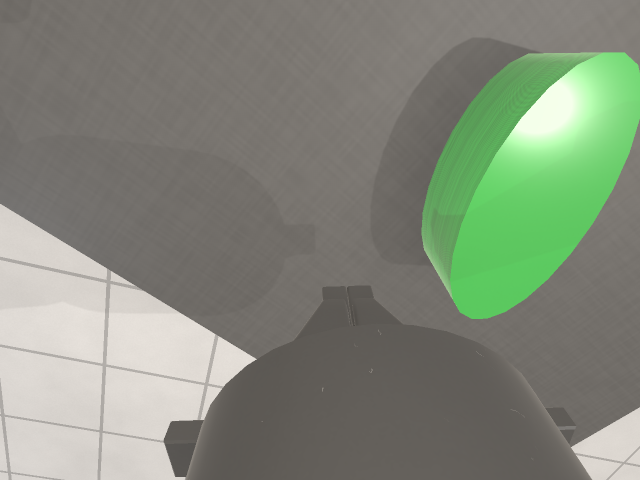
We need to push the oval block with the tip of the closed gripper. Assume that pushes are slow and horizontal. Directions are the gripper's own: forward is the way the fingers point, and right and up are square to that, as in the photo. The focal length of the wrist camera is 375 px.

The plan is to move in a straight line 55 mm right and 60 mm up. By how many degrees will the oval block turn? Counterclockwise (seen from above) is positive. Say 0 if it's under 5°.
-15

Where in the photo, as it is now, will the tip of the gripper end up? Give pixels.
(516, 130)
